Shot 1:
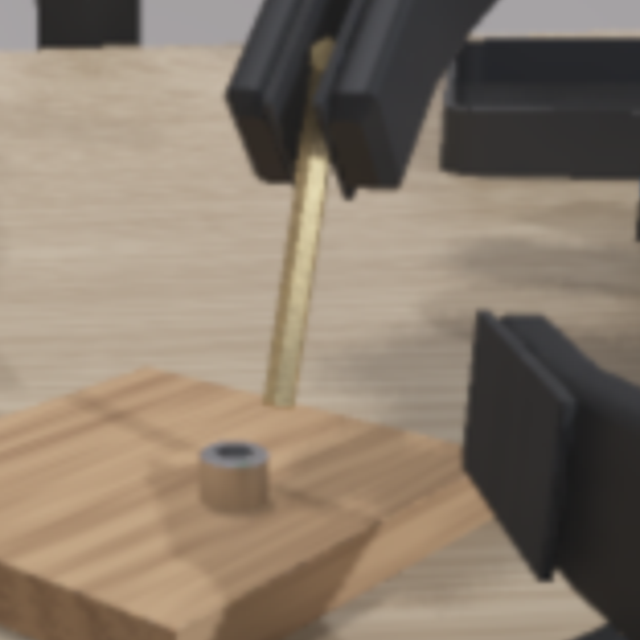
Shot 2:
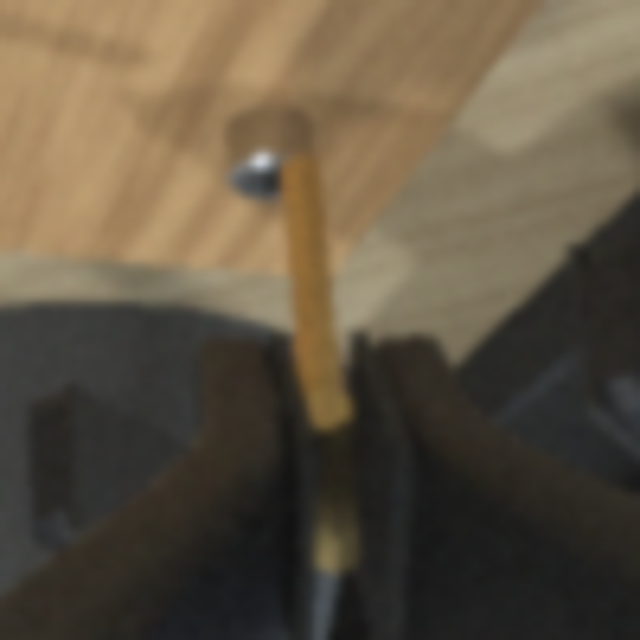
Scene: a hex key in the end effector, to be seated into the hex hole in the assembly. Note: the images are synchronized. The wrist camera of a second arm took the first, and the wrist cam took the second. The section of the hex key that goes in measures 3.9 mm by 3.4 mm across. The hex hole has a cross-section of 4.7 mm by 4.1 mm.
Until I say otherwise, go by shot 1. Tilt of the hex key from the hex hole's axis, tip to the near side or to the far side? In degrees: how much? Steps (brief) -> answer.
If it were straight, the hex key would be seen about 71° from end-on
It's seen about 91° from end-on
Its tail end leans 91 - 71 = 20° to the far side, so its tip points to the near side
=> 20° to the near side

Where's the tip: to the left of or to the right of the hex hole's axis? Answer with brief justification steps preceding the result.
Tip at x=278, y=407, hex hole at x=234, y=451
Gap along the axis ≈ 3.1 mm
Pushed straight in, it lands at x=277, y=432
Its miss has a component of 42.5 px right
Scale that way ≈ 8.67 px/mm
Offset = 42.5 / 8.67 = 4.9 mm
=> right

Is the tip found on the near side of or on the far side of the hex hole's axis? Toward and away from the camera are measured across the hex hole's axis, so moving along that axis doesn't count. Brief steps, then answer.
Shot 1: tip at x=278, y=407, hex hole at x=234, y=451
Shot 2: tip at x=300, y=169, hex hole at x=271, y=182
Let g be the gap along the axis, d the offset away from shot 1's camera, and s the offset to the right in shot 1
s ≈ 4.9 mm
In shot 1 it looks 5.2 mm out along the axis: 0.94 g + 0.35 d - 0.01 s = 5.2
In shot 2 it looks -1.0 mm out along the axis: 0.88 g - 0.44 d - 0.14 s = -1.0
Solving: g = 3.0 mm, d = 6.8 mm
=> far side

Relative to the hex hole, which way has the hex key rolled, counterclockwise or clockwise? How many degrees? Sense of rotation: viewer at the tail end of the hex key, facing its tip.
Unclear from this view: probably between 24° clockwise and 33° counterclockwise. A closer look or another angle would help.

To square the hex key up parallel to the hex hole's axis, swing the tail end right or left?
left

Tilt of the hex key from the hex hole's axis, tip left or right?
left
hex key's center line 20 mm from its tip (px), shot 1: x=303, y=238
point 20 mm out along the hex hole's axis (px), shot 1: x=237, y=281
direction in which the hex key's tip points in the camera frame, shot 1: [-0.14, 0.99, 0.04]
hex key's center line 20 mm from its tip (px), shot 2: x=315, y=334
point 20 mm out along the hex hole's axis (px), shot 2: x=282, y=385
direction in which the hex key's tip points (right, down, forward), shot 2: [0.00, -0.78, 0.63]
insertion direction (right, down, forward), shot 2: [-0.02, -0.95, 0.31]
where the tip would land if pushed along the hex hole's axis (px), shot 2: x=298, y=137

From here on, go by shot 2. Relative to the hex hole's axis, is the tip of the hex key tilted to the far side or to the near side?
far side

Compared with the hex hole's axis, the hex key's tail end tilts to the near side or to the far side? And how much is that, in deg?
21° to the near side
